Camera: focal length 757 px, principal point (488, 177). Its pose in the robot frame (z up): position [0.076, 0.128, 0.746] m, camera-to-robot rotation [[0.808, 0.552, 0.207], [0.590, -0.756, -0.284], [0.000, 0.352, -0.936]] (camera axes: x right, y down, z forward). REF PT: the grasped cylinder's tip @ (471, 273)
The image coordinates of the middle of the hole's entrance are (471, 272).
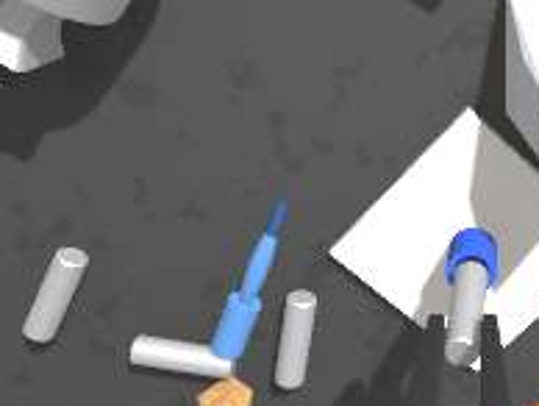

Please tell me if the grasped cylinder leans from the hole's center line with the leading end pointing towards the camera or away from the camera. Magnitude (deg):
Towards, 11 degrees
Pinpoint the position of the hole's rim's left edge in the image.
(454, 271)
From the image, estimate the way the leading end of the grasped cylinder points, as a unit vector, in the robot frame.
[-0.06, 0.18, -0.98]
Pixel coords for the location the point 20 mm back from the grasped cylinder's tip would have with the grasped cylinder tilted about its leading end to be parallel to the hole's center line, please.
(469, 310)
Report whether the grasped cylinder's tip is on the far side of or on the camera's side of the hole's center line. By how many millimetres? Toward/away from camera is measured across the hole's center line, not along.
Camera's side, 1.9 mm
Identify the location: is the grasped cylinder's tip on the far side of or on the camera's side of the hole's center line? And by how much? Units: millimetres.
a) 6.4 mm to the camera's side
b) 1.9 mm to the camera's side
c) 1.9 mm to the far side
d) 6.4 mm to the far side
b
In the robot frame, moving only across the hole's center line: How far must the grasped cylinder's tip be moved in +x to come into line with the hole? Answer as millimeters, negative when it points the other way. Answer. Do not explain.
+1.0
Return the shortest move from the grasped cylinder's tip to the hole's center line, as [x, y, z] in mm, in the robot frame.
[1.0, -1.6, 0.0]
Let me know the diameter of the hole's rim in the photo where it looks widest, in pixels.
34 px
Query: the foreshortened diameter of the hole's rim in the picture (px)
30 px
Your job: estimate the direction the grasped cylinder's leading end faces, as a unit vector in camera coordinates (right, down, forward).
[0.06, -0.52, 0.85]
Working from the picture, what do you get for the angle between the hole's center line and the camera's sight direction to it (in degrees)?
28 degrees
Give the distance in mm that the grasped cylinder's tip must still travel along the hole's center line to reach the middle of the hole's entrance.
4.4 mm
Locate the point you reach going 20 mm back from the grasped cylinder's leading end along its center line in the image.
(465, 322)
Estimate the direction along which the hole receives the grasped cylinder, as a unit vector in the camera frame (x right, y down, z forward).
[0.00, -0.35, 0.94]
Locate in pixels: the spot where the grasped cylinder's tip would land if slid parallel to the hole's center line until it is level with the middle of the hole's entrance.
(471, 266)
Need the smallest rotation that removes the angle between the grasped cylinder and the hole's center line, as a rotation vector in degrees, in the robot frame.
[-10, -3, 0]
